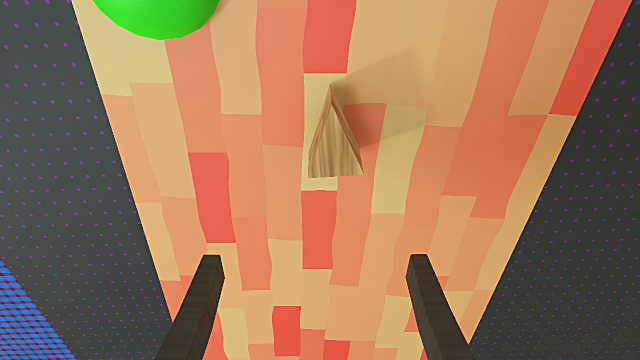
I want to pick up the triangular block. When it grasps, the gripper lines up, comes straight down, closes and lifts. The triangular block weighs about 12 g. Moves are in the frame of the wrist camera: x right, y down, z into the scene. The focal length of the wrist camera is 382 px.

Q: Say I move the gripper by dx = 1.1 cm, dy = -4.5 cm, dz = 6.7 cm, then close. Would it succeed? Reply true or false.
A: false

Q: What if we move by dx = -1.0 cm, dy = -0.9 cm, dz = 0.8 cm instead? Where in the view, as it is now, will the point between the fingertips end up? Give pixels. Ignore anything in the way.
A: [288, 239]

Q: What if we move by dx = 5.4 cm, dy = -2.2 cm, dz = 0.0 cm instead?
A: [463, 207]

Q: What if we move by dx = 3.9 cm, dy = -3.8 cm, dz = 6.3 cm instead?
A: [390, 167]
